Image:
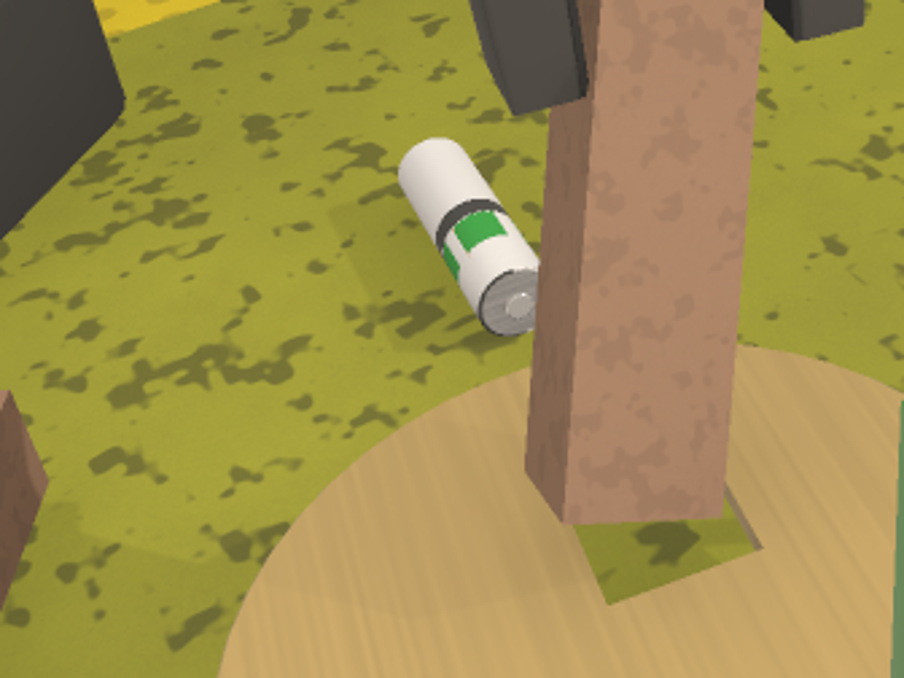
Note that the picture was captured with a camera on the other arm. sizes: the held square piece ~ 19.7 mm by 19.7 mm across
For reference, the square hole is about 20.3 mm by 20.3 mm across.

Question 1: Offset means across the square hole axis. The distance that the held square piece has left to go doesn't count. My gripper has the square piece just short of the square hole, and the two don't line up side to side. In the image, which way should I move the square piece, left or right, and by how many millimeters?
Right, 4.2 mm
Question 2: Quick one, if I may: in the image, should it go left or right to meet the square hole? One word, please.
right
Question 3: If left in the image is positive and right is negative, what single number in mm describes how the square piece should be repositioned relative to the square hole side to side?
-4.2 mm
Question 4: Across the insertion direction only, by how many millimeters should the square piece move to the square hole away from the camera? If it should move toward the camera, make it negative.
+1.1 mm
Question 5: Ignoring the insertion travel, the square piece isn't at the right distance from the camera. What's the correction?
Move it farther from the camera.
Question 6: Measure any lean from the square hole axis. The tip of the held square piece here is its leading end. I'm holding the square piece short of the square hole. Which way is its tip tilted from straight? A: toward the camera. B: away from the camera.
A
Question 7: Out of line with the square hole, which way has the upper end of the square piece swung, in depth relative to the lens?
Away from the lens
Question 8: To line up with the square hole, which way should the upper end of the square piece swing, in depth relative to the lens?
Toward the lens
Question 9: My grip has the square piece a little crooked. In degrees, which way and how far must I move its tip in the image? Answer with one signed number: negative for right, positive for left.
-13°
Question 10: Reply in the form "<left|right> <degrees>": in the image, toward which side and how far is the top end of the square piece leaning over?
right 13
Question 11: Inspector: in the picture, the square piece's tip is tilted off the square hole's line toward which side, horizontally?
Left
